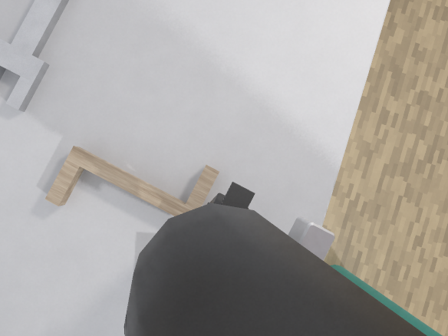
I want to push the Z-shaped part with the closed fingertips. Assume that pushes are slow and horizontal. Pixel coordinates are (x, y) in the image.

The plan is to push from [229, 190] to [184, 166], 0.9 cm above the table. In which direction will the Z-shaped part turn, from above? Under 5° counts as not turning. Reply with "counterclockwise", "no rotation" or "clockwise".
counterclockwise
